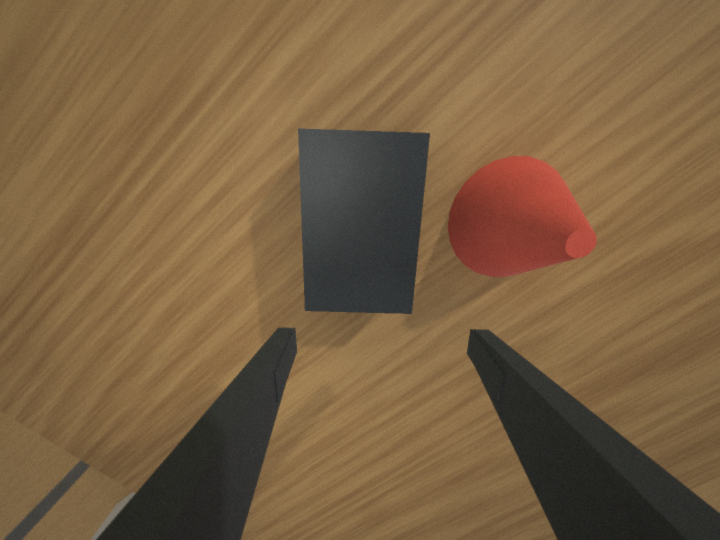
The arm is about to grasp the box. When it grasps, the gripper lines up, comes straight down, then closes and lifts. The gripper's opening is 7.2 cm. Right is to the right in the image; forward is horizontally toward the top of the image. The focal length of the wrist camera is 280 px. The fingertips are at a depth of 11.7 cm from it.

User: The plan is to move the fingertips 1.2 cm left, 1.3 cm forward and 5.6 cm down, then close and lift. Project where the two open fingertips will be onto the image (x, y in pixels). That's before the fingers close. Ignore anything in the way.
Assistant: (294, 267) and (416, 268)

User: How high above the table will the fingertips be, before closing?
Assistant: 1.8 cm

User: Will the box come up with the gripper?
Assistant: Yes.

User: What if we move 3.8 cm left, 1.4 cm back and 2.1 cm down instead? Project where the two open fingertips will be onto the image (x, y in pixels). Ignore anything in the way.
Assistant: (231, 341) and (374, 342)

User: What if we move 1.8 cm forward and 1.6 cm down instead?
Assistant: (301, 286) and (460, 287)

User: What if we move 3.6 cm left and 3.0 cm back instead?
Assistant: (222, 396) and (381, 397)

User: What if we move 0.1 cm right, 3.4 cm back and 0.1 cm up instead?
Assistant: (304, 405) and (461, 406)
